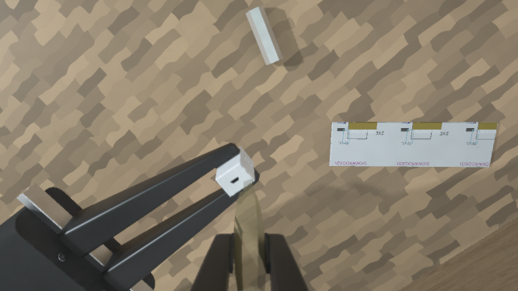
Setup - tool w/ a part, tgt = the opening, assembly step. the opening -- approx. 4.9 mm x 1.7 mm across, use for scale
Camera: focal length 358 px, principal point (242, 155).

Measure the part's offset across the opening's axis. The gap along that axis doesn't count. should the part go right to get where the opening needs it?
no
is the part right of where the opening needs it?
yes
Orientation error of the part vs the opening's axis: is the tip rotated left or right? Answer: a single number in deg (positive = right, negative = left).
0.0
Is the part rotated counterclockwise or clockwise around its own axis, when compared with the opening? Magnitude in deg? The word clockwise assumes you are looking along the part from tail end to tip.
Can't tell exactly from this view: somewhere between 30.0° clockwise and 1.0° clockwise. A closer look or another angle would help.
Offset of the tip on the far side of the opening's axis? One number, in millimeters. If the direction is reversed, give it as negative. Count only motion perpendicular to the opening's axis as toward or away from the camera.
-5.3
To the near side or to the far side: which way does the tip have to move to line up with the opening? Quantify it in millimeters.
5.3 mm to the far side
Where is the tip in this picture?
(248, 181)
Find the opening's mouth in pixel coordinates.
(235, 180)
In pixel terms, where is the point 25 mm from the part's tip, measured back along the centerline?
(249, 209)
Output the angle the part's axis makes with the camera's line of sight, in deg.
27.3
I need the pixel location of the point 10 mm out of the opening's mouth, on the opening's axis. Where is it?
(234, 190)
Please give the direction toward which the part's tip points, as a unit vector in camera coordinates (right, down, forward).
[0.01, -0.40, 0.92]
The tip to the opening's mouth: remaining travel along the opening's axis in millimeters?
10.7 mm
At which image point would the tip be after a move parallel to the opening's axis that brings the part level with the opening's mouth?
(248, 171)
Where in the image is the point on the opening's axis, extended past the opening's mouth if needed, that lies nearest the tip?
(234, 190)
